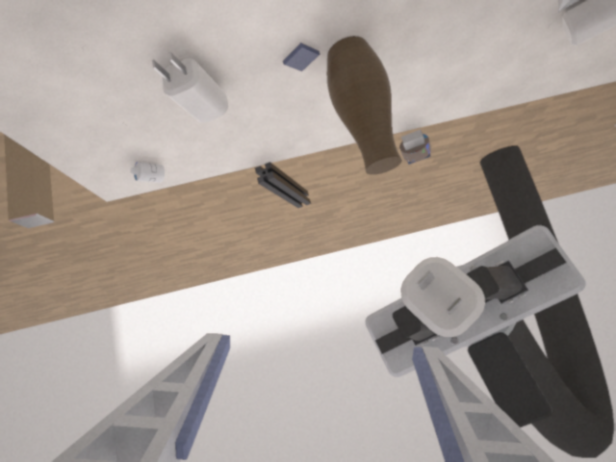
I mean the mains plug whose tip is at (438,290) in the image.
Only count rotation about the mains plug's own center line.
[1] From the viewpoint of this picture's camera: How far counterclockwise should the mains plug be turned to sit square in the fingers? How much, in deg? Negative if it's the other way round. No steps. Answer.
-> -19

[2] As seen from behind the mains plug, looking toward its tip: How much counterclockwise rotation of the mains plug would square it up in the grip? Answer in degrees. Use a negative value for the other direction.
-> 19
